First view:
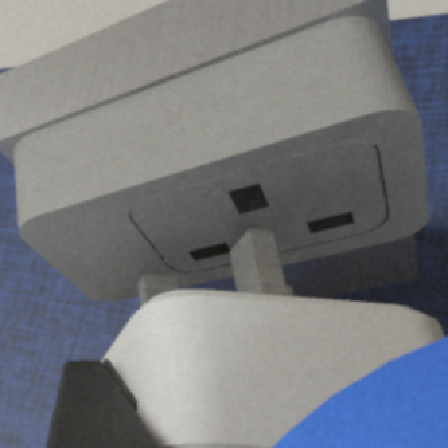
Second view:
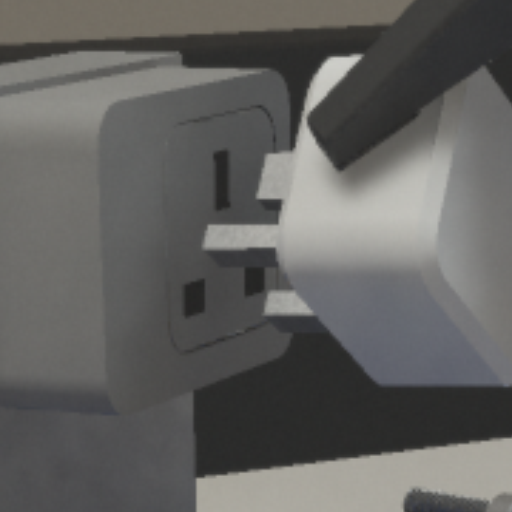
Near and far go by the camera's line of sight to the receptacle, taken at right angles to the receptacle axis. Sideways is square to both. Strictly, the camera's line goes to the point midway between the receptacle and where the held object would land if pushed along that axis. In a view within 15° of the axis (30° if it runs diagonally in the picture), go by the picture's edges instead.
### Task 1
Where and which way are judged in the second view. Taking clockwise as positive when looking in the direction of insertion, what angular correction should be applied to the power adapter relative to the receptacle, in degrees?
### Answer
-35°

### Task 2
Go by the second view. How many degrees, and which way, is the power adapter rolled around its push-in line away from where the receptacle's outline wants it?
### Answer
35° clockwise.

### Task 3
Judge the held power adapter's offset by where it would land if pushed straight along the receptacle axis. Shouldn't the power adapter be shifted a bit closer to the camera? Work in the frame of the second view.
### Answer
No

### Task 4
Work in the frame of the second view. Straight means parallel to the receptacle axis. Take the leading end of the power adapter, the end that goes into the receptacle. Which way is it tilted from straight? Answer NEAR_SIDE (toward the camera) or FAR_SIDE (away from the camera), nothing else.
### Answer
FAR_SIDE

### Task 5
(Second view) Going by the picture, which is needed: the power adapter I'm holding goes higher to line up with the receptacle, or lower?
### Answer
lower

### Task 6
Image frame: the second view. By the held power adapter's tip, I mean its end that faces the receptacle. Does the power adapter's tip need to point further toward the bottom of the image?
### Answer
No

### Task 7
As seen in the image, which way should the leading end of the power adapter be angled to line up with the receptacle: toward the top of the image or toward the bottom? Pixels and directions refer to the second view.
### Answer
top
